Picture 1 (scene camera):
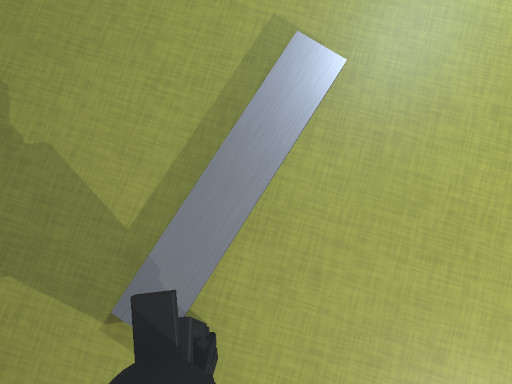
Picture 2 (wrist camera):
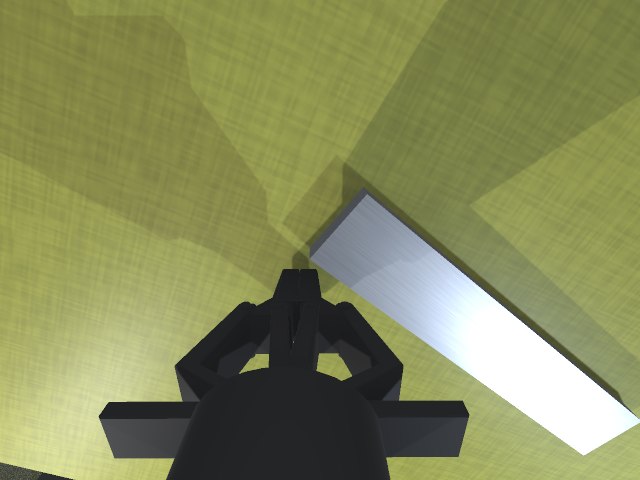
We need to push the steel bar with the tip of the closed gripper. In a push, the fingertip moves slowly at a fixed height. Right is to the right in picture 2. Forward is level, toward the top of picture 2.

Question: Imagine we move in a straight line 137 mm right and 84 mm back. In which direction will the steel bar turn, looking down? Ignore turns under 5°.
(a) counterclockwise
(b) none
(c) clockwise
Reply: b

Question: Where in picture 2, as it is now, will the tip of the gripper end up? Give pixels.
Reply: [508, 395]

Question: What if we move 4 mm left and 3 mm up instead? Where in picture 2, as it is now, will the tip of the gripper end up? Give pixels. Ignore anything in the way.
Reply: [293, 291]

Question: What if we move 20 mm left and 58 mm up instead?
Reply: [240, 365]
